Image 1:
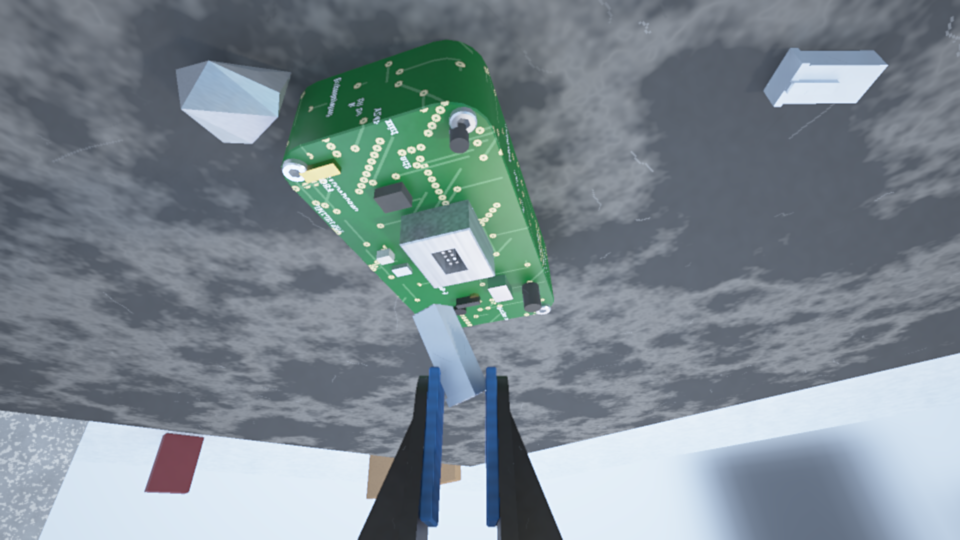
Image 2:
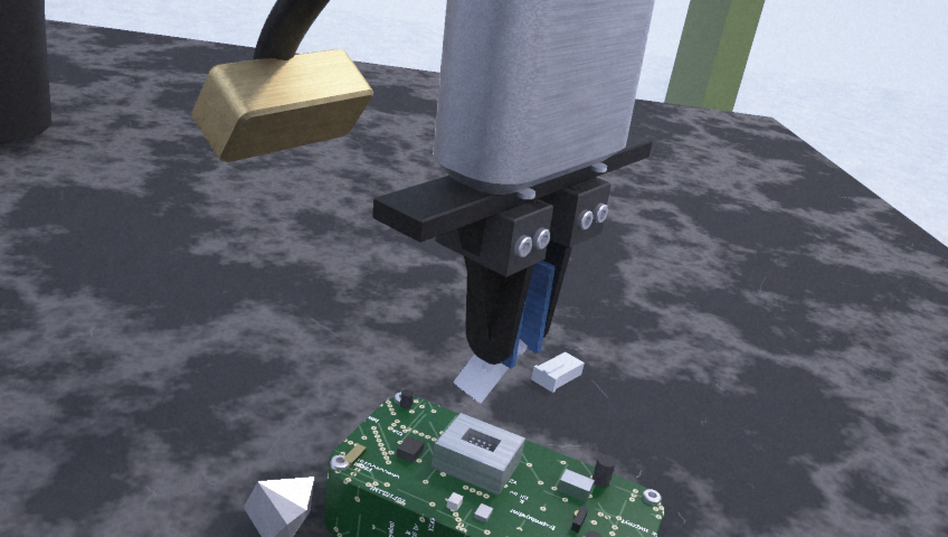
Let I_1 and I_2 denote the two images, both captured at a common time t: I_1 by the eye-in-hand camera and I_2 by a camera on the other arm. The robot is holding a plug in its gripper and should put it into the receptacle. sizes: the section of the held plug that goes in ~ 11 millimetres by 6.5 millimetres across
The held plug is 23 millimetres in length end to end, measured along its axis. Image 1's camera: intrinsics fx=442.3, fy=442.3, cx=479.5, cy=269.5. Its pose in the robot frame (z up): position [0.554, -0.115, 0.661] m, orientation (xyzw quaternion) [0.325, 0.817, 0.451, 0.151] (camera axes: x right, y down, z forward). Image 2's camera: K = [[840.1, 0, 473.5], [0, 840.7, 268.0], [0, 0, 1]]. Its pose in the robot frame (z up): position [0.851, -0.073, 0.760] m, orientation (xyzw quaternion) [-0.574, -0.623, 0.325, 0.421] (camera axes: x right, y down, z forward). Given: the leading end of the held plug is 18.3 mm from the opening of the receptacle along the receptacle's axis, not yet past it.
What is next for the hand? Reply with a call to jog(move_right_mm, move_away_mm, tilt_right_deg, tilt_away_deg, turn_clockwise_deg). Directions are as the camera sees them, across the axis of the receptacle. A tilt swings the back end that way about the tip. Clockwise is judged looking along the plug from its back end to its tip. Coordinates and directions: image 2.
jog(6.9, 0.3, -25, -11, 7)
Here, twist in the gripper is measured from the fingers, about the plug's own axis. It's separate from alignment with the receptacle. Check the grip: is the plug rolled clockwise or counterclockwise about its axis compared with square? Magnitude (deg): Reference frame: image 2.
counterclockwise, 20 degrees
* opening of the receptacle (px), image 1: x=450, y=262
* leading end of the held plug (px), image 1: x=432, y=310
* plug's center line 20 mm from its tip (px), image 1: x=465, y=384
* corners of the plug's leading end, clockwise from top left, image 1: x=412, y=315, x=434, y=303, x=451, y=305, x=431, y=316
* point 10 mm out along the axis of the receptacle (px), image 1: x=450, y=292
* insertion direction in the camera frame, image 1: [-0.05, -0.84, 0.55]
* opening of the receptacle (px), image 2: x=481, y=439
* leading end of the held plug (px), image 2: x=468, y=390
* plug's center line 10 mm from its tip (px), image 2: x=486, y=367
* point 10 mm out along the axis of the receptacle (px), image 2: x=485, y=415
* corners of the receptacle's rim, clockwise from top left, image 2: x=469, y=427, x=501, y=440, x=493, y=452, x=460, y=439
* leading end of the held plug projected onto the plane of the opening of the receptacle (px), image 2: x=460, y=436
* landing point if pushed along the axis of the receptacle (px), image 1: x=433, y=251
